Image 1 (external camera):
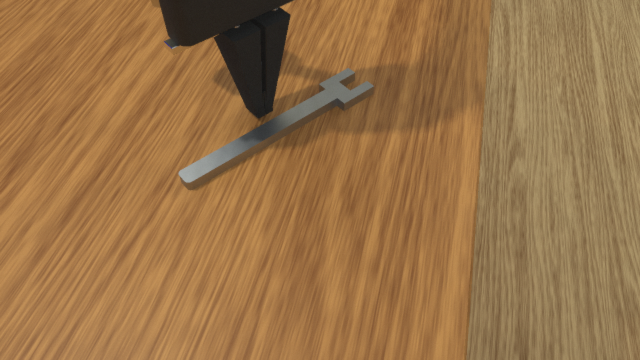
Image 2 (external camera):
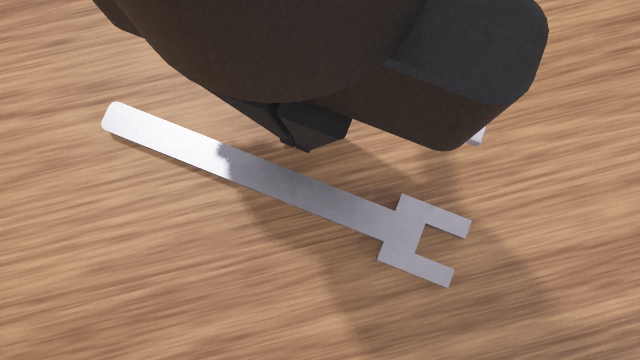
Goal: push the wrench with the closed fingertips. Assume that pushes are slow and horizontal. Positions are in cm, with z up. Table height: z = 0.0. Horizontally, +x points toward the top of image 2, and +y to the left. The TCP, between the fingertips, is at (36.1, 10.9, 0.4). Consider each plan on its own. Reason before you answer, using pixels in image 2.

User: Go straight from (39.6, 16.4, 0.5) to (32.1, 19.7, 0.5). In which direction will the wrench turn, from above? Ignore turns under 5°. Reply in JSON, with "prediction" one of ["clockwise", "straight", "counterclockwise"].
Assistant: Center of mass: (295, 189)
Path: (198, 65) to (125, 208)
Looking along the push, its line passes 7.4 cm right of the center of mass.
Pushing on the right turns it counterclockwise.
Answer: {"prediction": "counterclockwise"}

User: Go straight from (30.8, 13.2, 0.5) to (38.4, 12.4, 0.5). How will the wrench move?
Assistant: Center of mass: (295, 189)
Path: (254, 233) to (272, 87)
Looking along the push, its line passes 1.8 cm left of the center of mass.
Pushing on the left turns it clockwise.
Answer: It slides, and turns clockwise by about 35° (seen from above).

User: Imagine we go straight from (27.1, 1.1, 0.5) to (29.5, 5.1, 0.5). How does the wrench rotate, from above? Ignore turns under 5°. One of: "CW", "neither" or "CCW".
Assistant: Center of mass: (295, 189)
Path: (504, 309) to (418, 260)
The line of the push goes through the center of mass.
That leaves almost no lever to turn it.
Answer: neither
